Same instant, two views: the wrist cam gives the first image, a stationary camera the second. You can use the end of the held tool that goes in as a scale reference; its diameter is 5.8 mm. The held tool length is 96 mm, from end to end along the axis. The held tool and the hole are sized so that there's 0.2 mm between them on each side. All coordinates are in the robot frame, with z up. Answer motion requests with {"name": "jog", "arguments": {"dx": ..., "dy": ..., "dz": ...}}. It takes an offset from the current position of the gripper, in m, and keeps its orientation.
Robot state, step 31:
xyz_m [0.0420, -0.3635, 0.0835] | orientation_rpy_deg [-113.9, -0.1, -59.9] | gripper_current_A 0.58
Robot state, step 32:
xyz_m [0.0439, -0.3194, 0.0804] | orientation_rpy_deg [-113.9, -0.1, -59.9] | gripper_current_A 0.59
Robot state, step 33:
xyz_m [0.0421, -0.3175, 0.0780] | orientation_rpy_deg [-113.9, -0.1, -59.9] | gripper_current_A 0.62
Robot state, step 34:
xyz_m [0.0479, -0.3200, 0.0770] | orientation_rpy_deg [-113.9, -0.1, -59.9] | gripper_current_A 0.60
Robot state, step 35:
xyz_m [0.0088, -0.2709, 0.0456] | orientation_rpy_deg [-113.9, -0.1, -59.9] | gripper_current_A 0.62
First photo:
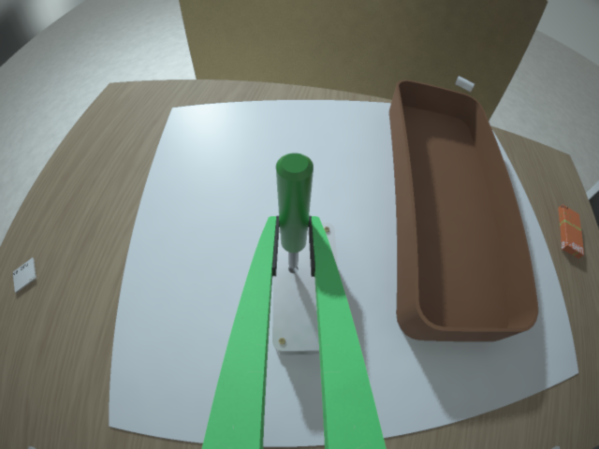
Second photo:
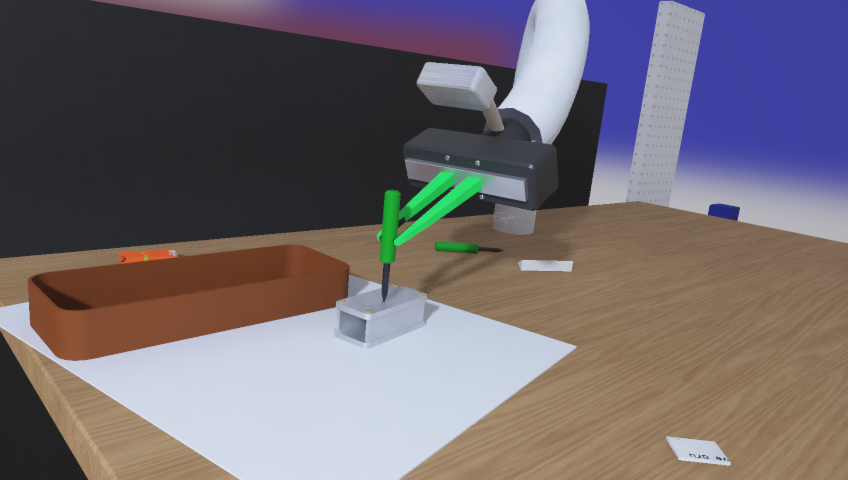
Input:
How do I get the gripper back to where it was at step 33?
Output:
{"name": "jog", "arguments": {"dx": 0.0333, "dy": -0.0466, "dz": 0.0324}}

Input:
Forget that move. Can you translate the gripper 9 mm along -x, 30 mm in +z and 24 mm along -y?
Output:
{"name": "jog", "arguments": {"dx": -0.0090, "dy": -0.0240, "dz": 0.0300}}
